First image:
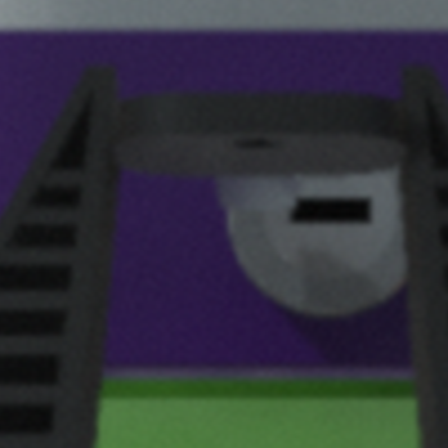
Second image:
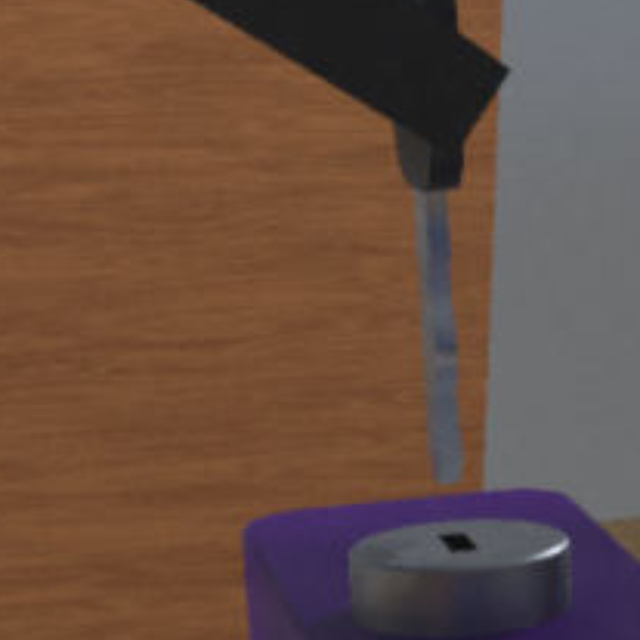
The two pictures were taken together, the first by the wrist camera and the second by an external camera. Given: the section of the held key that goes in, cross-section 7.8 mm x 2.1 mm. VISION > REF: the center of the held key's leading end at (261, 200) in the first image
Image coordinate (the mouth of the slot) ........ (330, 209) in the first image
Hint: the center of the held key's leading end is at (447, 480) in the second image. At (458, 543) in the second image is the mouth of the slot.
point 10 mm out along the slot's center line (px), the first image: (333, 197)
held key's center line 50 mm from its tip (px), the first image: (258, 114)
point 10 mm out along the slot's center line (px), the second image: (452, 439)
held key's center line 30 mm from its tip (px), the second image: (429, 168)
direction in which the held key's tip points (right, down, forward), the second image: [0.08, 0.96, 0.28]
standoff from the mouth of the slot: 5 mm
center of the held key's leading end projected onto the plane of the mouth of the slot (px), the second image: (450, 527)
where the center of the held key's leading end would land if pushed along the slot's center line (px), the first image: (261, 205)
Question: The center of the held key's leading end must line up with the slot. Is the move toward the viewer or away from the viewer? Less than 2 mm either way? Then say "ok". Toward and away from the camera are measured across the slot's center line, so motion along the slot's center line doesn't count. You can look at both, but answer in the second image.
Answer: toward
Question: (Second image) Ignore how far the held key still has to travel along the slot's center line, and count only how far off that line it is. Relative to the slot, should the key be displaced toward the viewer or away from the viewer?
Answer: Toward the viewer
